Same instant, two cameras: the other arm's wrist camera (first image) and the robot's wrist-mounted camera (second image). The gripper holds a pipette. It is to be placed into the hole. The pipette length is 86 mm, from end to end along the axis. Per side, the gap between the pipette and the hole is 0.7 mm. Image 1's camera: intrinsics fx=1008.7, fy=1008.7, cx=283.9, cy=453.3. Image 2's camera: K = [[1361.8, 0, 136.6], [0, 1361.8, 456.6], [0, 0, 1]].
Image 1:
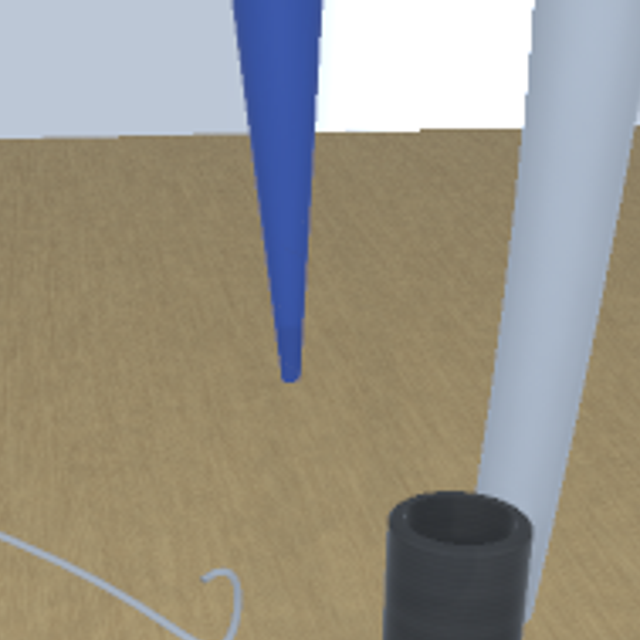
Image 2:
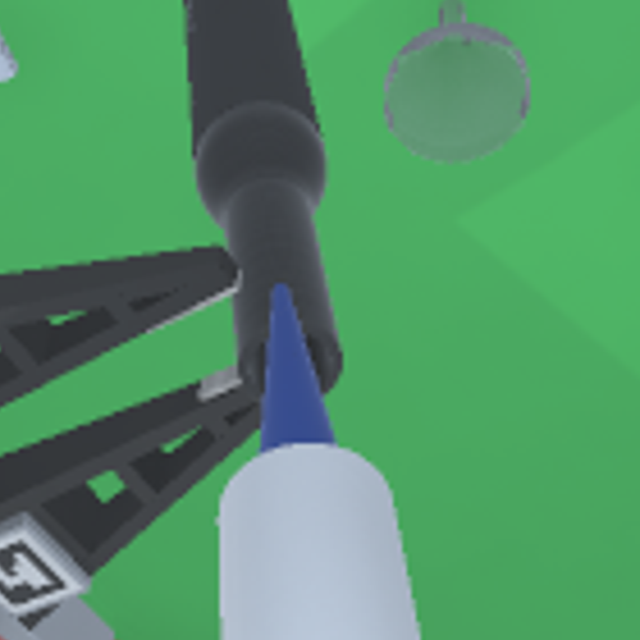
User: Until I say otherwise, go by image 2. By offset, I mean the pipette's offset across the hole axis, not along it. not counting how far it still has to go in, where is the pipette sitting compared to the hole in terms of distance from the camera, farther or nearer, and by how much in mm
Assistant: nearer, 17.5 mm

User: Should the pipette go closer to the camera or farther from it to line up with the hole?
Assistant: Farther

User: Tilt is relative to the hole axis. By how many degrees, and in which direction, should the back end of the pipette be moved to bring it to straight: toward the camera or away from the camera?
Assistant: 2°, away from the camera

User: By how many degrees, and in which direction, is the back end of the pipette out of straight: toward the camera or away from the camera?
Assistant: 2°, toward the camera

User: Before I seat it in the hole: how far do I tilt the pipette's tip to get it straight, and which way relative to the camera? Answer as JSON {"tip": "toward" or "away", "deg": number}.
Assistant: {"tip": "toward", "deg": 2}
